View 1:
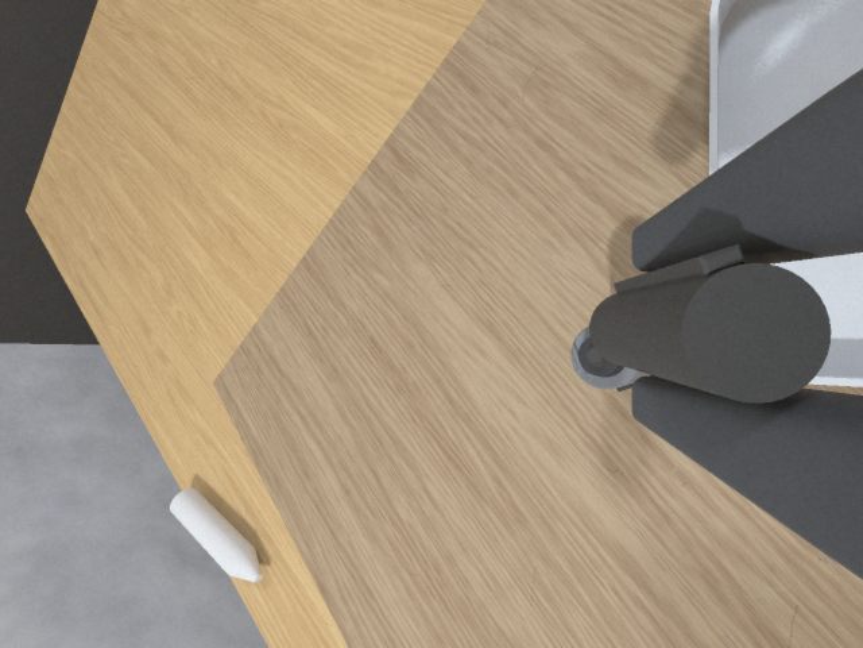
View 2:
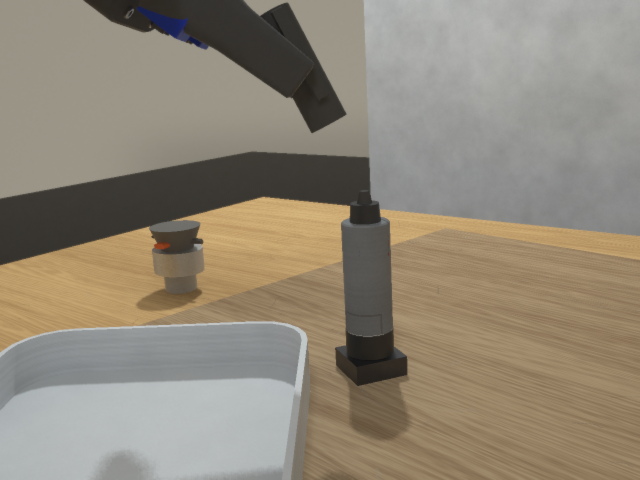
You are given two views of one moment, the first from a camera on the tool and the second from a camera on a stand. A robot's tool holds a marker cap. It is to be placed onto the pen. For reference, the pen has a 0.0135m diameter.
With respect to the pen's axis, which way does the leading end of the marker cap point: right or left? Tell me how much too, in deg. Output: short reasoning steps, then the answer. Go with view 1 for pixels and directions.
Leading end at [626, 328]
30 mm back along its center line: [685, 330]
If it were straight, that would be at [595, 320]
The difference has a component of 86.9 px right
At about 6.79 px/mm, that's 86.9 / 6.79 = 12.8 mm
Its rear end leans asin(12.8 / 30) = 25° that way, so its leading end points left
Answer: left, 25°
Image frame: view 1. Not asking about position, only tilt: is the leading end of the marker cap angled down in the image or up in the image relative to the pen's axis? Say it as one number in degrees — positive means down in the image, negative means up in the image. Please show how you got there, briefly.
Leading end at [626, 328]
30 mm back along its center line: [685, 330]
If it were straight, that would be at [595, 320]
The difference has a component of 12.1 px down in the image
At about 6.27 px/mm, that's 12.1 / 6.27 = 1.9 mm
Its rear end leans asin(1.9 / 30) = 4° that way, so its leading end points up in the image
Answer: -4
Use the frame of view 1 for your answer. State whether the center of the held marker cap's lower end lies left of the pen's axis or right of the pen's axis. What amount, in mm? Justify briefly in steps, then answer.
Leading end at [626, 328], pen at [594, 355]
Gap along the axis ≈ 29.2 mm
Pushed straight on, it lands at [645, 333]
Its miss has a component of 51.1 px right
Scale that way ≈ 3.82 px/mm
Offset = 51.1 / 3.82 = 13.4 mm
Answer: right, 13.4 mm
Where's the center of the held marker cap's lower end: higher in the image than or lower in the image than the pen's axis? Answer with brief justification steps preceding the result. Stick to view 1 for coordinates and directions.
Leading end at [626, 328], pen at [594, 355]
Gap along the axis ≈ 29.2 mm
Pushed straight on, it lands at [645, 333]
Its miss has a component of 21.0 px up in the image
Scale that way ≈ 3.61 px/mm
Offset = 21.0 / 3.61 = 5.8 mm
Answer: higher
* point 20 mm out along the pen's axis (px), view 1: [576, 355]
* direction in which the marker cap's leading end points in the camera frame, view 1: [0.11, 0.00, 0.99]
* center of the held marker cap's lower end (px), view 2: [329, 124]
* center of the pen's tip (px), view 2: [364, 190]
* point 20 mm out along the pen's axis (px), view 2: [362, 143]
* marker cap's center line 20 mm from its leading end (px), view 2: [305, 79]
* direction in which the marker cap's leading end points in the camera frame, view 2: [0.47, 0.87, 0.16]
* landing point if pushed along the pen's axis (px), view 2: [332, 195]
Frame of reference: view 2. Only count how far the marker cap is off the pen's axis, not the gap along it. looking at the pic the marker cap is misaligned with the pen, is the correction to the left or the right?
to the right
